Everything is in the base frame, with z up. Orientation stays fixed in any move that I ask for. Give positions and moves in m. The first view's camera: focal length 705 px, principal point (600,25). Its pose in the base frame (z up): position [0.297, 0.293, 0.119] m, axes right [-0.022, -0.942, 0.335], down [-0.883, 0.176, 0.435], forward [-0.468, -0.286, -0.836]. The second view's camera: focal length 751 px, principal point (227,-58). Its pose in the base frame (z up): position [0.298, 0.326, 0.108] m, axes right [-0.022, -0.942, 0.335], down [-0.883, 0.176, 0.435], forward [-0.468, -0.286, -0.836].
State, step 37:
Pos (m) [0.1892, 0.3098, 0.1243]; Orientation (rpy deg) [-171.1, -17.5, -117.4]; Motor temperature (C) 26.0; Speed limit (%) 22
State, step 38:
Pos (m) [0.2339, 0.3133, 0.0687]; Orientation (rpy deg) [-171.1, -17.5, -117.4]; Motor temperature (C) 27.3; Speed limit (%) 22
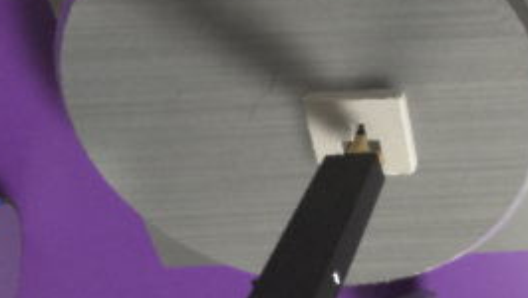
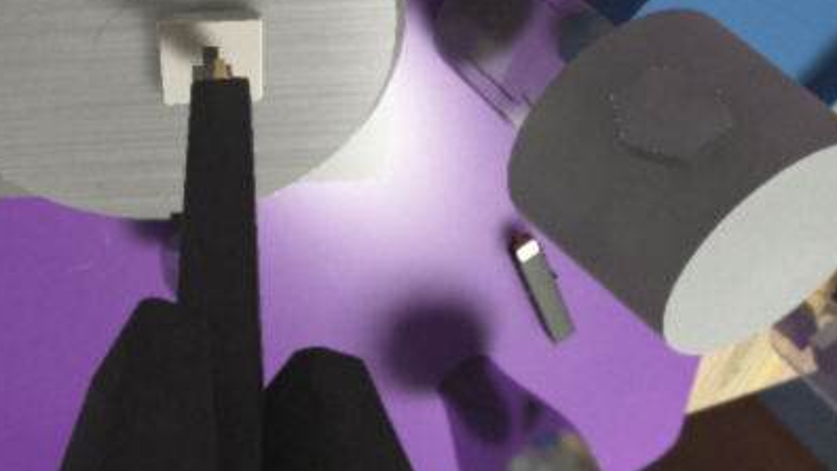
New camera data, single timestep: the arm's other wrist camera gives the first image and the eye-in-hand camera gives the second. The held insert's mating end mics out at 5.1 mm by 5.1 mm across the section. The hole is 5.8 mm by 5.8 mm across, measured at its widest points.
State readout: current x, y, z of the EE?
[0.2339, 0.3133, 0.0687]

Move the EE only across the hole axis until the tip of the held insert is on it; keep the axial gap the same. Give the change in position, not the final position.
[-0.0001, 0.0014, -0.0004]
